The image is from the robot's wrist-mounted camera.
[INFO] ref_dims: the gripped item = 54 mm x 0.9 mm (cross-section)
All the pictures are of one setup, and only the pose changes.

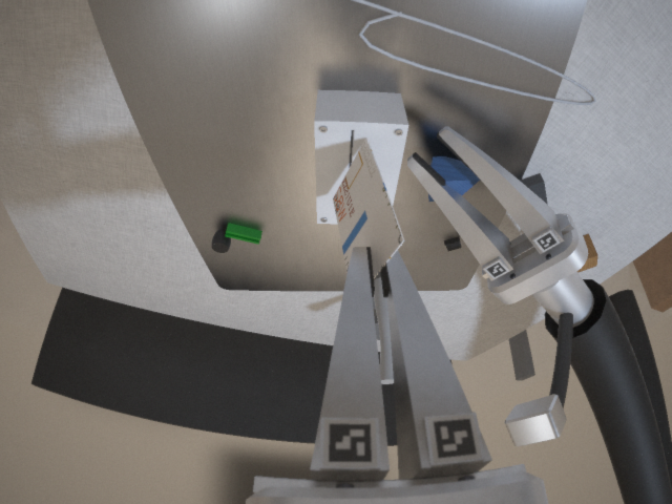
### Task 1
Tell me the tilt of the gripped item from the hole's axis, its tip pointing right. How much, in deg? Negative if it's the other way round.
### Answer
-9.0
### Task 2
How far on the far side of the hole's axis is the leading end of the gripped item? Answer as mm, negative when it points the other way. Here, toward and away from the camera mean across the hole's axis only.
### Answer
3
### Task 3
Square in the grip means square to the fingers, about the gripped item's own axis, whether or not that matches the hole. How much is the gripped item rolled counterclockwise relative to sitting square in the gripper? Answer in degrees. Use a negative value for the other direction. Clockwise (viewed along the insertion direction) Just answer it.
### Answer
-21.8

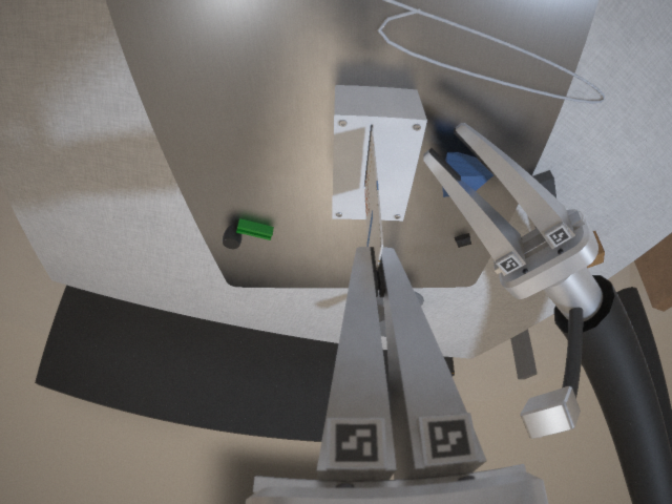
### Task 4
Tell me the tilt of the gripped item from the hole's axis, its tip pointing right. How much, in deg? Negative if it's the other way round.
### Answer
0.0
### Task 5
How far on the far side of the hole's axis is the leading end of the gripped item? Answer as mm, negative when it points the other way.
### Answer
0
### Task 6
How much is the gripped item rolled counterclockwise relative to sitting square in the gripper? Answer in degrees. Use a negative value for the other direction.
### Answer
0.0

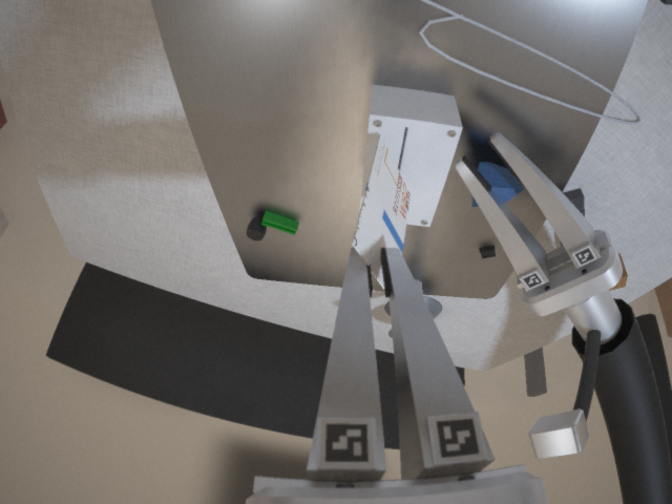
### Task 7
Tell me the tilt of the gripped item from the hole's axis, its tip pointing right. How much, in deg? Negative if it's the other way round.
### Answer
6.4
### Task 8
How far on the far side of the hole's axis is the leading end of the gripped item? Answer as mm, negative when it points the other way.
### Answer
1
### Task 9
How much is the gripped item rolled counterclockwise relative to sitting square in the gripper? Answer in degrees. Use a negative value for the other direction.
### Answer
29.5

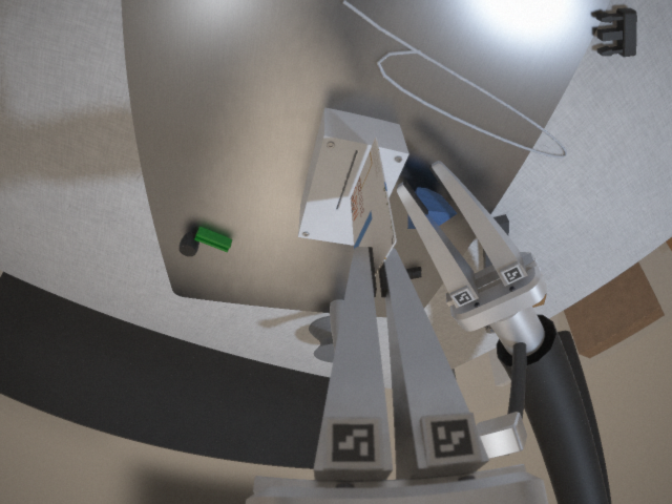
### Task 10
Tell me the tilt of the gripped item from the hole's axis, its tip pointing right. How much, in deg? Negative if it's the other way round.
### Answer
-0.2
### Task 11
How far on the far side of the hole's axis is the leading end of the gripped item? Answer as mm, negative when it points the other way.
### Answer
-12
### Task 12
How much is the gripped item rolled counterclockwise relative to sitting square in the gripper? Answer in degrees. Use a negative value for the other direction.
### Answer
-13.9

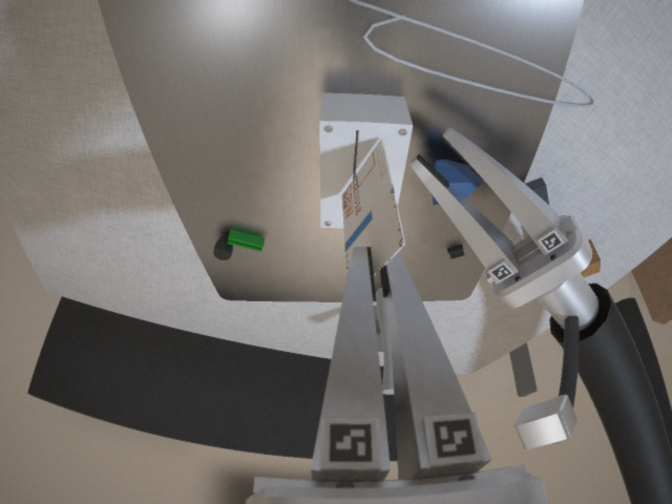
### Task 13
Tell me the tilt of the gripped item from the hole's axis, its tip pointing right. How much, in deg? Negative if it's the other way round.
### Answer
-2.6
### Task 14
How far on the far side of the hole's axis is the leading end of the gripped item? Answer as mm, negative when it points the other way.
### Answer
1
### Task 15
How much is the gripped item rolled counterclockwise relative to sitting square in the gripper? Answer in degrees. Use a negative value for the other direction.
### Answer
-25.3

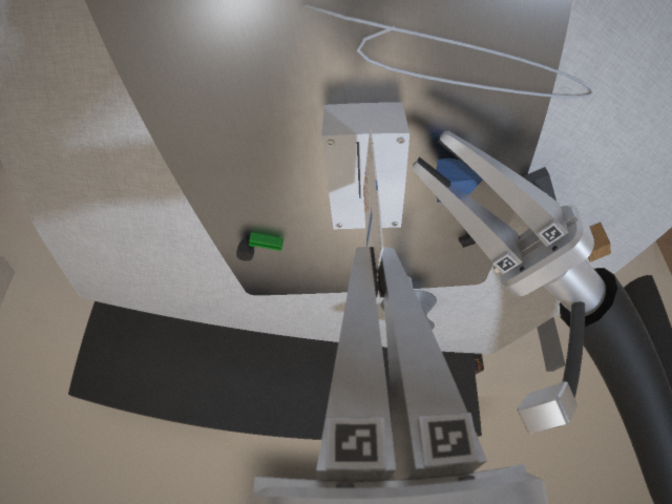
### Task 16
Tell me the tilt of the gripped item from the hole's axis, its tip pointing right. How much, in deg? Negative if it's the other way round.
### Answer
-0.7
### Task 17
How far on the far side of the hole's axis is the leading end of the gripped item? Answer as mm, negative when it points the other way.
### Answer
-20
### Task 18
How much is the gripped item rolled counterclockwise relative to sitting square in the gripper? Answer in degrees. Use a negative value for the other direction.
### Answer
0.0

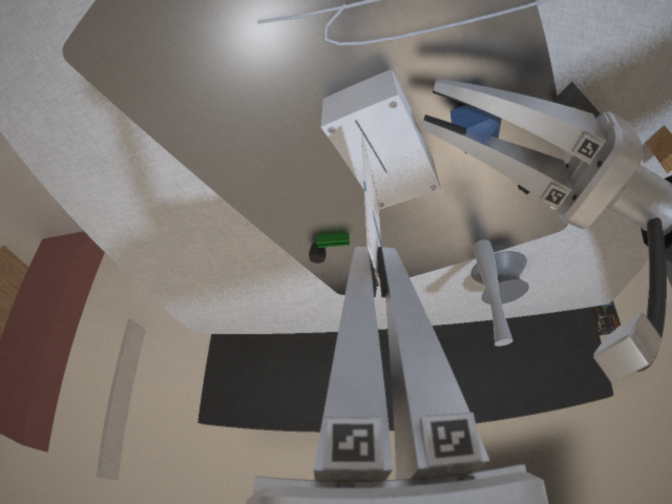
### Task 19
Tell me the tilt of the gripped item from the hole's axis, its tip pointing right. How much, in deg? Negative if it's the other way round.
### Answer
0.0
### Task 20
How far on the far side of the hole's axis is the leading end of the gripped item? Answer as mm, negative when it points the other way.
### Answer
-7
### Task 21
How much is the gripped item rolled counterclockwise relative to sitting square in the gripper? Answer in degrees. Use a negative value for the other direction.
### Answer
15.5

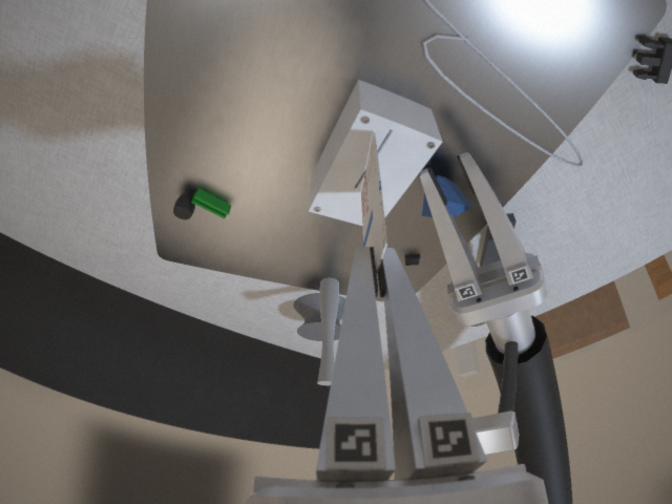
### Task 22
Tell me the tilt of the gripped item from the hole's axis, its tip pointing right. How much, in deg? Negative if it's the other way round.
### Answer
-0.2
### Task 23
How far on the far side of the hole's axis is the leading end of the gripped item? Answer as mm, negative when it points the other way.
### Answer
2
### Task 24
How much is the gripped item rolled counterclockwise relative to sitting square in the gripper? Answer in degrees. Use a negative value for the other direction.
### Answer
-4.2
